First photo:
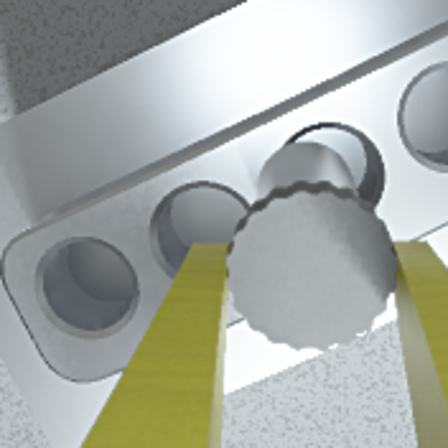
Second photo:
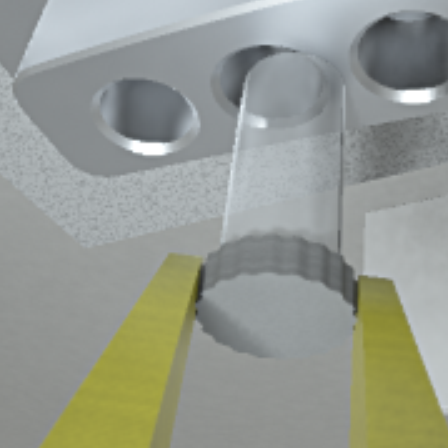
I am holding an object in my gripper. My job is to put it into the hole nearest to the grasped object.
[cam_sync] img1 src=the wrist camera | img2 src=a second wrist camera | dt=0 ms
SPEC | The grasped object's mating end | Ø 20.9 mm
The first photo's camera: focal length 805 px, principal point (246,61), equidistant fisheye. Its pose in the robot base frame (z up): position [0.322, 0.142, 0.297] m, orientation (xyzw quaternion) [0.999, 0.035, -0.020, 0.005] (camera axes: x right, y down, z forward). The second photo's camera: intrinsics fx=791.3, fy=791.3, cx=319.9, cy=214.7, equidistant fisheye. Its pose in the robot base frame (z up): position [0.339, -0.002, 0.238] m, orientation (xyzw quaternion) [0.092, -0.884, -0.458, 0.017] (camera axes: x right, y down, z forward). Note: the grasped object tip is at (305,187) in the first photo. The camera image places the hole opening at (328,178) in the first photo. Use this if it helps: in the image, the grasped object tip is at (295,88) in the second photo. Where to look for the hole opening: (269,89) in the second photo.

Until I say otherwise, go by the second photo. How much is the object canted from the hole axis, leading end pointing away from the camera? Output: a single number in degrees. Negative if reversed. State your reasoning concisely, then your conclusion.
Leading end at (295,88)
50 mm back along its center line: (277,291)
If it were straight, that would be at (272,302)
The difference has a component of 11.0 px closer to the camera
At about 2.95 px/mm, that's 11.0 / 2.95 = 3.7 mm
Its back end leans asin(3.7 / 50) = 4° that way, so its leading end points farther from the camera
=> +4
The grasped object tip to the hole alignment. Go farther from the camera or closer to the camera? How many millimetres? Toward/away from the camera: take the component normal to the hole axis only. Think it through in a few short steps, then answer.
Leading end at (295,88), hole at (269,89)
Gap along the axis ≈ 0.9 mm
Pushed straight in, it lands at (295,85)
Its miss has a component of 6.4 px closer to the camera
Scale that way ≈ 3.37 px/mm
Offset = 6.4 / 3.37 = 1.9 mm
=> 1.9 mm farther
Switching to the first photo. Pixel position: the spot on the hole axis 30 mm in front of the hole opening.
(338,203)
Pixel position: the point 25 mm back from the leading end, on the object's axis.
(307,218)
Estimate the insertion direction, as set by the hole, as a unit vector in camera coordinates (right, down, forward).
[0.04, -0.01, 1.00]
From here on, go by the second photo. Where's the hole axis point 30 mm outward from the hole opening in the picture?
(254,205)
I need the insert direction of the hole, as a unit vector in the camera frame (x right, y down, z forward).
[0.05, -0.81, 0.58]
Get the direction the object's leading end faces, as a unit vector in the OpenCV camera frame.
[0.04, -0.77, 0.64]
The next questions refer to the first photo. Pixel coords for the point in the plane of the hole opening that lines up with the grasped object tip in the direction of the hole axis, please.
(305,186)
